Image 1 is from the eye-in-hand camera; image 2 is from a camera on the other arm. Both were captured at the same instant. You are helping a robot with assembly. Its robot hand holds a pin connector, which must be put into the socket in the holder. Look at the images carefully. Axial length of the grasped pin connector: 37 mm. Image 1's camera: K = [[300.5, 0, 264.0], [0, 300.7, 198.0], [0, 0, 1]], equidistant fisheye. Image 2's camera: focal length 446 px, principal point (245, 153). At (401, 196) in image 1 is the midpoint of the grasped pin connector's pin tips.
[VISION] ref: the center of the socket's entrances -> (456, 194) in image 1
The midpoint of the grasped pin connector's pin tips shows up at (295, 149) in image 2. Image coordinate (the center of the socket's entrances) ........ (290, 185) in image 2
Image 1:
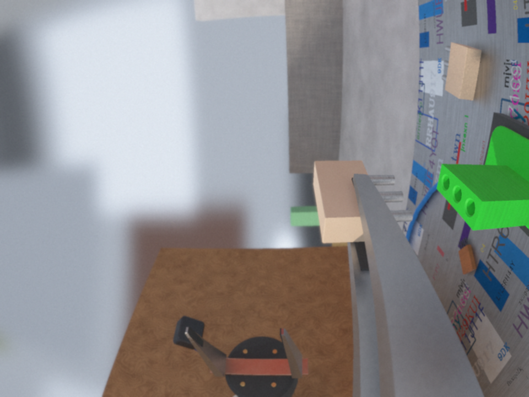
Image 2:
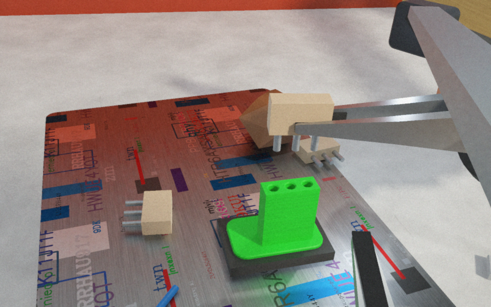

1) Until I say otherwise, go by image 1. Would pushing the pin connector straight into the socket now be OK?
No. Turn the pin connector 10 deg anticlockwise, as seen from its back end. Then guide it straight in.
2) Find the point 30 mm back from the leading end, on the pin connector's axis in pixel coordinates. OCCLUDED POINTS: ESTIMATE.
(334, 198)
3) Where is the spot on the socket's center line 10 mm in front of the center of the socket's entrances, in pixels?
(439, 194)
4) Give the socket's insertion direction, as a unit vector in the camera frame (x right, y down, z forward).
[1.00, -0.02, -0.05]
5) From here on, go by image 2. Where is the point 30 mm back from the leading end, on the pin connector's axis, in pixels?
(300, 107)
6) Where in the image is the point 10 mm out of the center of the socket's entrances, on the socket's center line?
(291, 173)
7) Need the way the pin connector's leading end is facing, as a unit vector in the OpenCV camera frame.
[-0.04, 0.83, 0.56]
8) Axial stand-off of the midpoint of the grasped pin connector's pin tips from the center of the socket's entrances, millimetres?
29.4 mm
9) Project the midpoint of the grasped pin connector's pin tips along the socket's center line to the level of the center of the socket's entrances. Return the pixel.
(290, 185)
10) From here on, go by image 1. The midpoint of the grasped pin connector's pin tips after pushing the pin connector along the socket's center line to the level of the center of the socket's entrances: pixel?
(457, 195)
